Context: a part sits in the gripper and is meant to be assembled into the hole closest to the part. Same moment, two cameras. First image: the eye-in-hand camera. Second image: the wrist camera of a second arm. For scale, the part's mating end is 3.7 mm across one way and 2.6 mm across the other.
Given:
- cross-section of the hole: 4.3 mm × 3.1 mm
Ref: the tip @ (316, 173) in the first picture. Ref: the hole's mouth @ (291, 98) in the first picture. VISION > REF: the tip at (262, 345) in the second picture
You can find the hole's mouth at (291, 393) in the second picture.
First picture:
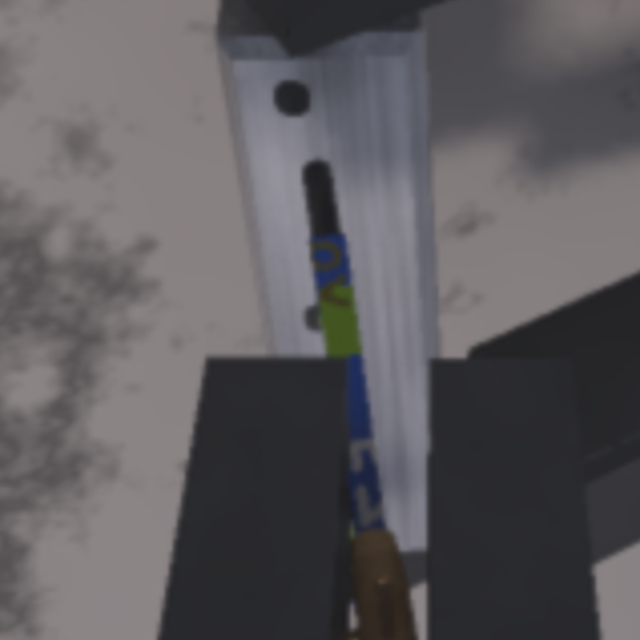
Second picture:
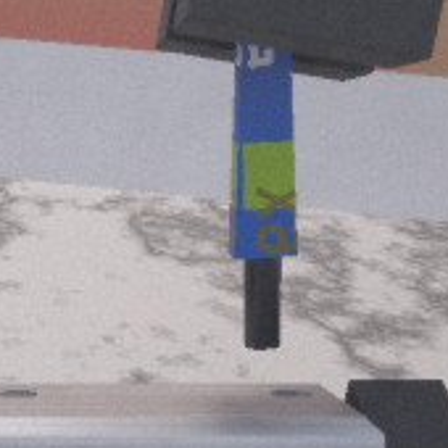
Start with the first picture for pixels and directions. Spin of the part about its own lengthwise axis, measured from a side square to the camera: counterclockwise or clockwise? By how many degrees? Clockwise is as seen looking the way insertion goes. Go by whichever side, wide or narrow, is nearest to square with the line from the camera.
Unclear from this view: probably between 13 degrees clockwise and 17 degrees counterclockwise. A closer look or another angle would help.

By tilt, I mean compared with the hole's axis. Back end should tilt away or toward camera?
toward

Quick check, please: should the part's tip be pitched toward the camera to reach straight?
No

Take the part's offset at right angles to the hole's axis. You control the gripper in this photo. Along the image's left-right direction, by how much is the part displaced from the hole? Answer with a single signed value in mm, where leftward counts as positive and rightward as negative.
-3 mm

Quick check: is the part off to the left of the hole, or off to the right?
It's off to the right.

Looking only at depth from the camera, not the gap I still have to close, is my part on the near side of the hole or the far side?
It's on the far side.

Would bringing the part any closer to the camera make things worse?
No

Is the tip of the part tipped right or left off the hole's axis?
Left

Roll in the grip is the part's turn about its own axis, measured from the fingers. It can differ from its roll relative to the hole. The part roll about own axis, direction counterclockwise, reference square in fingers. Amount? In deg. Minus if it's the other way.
2
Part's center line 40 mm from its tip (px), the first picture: (380, 596)
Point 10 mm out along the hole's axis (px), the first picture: (285, 179)
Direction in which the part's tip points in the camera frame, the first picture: [-0.14, -0.73, 0.67]
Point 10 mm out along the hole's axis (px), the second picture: (294, 300)
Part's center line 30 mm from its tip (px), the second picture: (262, 51)
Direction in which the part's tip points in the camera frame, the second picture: [0.06, 0.97, 0.25]
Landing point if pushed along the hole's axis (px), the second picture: (260, 398)
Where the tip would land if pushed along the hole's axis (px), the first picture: (319, 129)

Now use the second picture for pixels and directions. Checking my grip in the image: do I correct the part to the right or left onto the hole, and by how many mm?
Right, 3 mm
